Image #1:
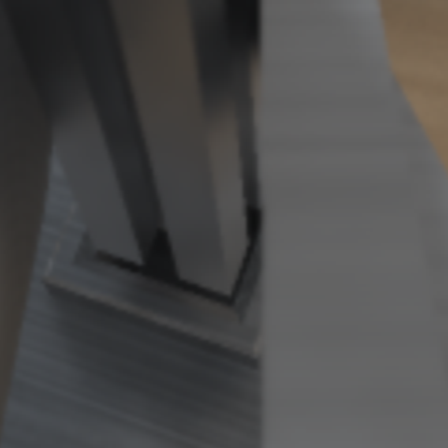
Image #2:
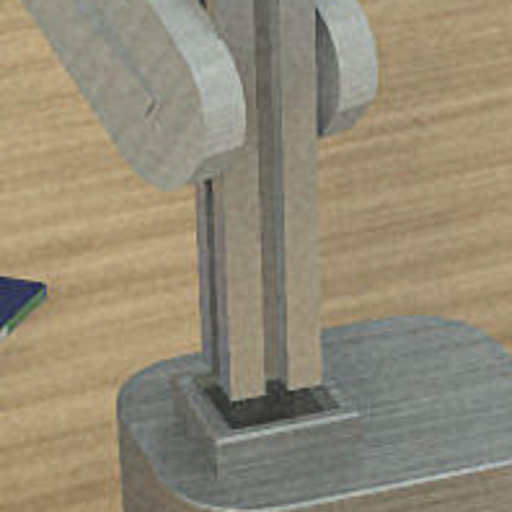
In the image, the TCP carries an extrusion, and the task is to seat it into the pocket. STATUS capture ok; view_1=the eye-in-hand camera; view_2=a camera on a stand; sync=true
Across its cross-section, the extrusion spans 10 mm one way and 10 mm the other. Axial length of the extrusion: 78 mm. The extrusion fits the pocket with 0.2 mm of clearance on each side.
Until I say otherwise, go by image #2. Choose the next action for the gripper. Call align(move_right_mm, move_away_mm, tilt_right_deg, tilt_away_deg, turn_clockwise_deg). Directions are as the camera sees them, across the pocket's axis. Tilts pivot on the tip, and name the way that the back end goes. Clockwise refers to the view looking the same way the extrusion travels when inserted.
align(0.2, -0.2, 0, 0, 0)

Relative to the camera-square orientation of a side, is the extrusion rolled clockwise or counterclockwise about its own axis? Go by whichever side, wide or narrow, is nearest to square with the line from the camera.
Counterclockwise

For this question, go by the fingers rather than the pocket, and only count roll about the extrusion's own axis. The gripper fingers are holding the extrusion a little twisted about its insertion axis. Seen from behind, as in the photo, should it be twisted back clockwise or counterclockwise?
Counterclockwise

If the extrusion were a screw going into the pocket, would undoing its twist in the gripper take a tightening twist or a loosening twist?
It would take a loosening twist of 20 degrees.
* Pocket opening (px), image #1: [187, 209]
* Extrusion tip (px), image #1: [186, 204]
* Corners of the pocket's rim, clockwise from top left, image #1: [145, 119], [281, 164], [232, 304], [92, 254]
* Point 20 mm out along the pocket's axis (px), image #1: [169, 113]
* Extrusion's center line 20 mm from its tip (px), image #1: [167, 105]
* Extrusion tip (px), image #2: [261, 371]
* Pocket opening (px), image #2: [264, 391]
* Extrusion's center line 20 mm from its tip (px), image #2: [256, 199]
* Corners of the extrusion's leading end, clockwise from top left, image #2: [201, 359], [289, 342], [321, 384], [231, 401]
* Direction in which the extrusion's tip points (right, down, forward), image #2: [0.03, 0.90, 0.43]
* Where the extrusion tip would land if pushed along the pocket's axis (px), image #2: [261, 390]
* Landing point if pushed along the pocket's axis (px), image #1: [188, 213]
